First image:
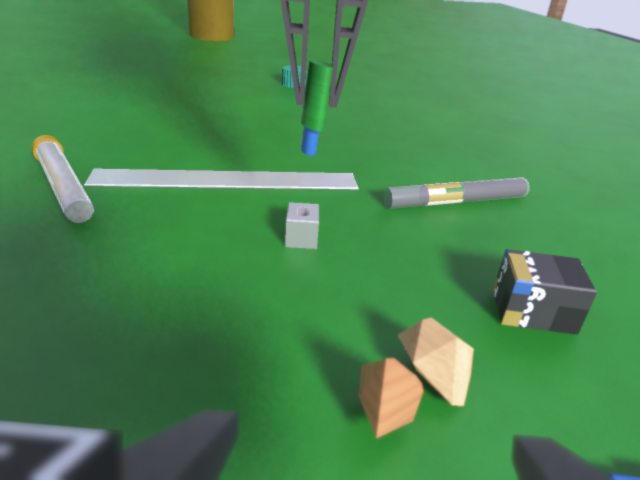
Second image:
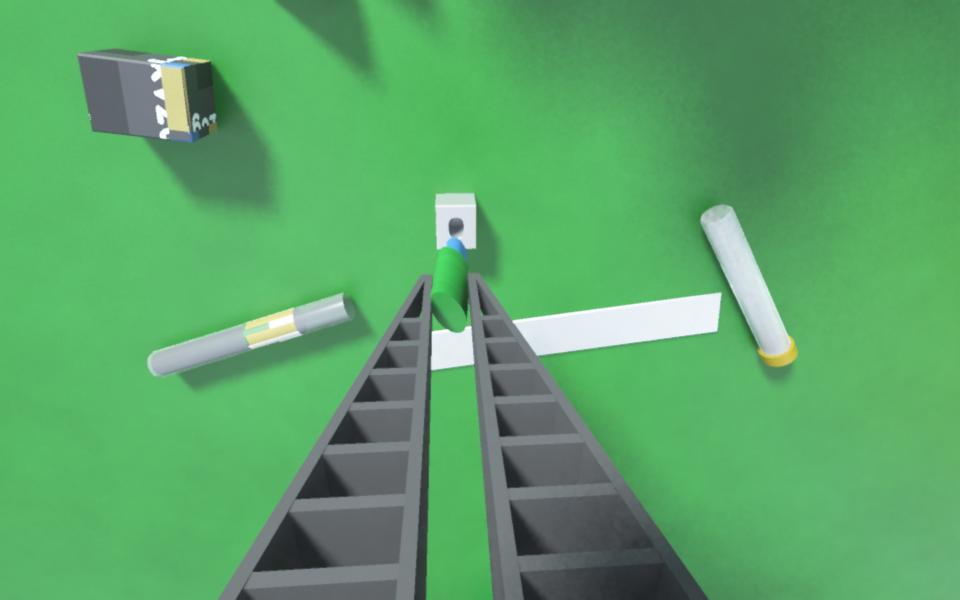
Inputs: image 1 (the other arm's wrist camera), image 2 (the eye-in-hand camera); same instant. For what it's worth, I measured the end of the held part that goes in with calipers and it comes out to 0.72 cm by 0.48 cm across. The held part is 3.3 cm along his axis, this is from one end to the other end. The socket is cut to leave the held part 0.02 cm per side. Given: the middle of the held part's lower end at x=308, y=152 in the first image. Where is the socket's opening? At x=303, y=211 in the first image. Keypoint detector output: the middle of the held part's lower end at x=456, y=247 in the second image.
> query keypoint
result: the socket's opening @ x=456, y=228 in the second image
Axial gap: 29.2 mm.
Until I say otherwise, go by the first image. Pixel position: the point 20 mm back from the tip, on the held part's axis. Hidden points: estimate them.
x=315, y=100

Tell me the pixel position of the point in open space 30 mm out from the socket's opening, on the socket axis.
x=307, y=145

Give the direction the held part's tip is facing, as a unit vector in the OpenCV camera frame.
[-0.16, 0.87, 0.47]

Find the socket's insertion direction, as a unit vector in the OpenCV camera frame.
[-0.08, 0.84, 0.54]

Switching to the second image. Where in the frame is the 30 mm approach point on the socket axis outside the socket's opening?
x=458, y=265

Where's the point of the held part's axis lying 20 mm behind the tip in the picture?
x=452, y=283

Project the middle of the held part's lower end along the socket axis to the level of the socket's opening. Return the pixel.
x=454, y=213

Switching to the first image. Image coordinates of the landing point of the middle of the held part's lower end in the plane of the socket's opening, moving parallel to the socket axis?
x=303, y=217

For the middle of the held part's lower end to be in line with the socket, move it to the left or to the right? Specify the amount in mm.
0.4 mm left

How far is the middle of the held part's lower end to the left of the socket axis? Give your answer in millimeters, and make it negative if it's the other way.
-0.4

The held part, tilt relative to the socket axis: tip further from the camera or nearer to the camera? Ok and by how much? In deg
3.9 deg nearer

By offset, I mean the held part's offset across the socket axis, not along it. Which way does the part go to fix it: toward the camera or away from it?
Away from the camera, 5.2 mm.

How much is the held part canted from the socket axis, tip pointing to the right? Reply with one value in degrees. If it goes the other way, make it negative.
-4.7

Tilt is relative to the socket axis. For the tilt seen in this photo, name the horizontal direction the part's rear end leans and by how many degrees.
Right, 4.7°

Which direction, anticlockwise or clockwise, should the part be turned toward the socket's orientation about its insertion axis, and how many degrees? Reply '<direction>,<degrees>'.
clockwise,28.3

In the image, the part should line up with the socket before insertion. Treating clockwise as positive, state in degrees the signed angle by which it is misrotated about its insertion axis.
-28.3°

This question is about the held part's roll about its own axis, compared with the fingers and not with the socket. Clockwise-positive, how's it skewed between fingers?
-28.4°

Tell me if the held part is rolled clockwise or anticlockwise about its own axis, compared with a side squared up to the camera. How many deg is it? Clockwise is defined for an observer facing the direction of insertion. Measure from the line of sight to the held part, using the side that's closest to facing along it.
30.1 deg anticlockwise

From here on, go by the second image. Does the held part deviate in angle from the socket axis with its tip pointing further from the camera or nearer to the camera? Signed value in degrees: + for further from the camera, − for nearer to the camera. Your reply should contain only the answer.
-3.7
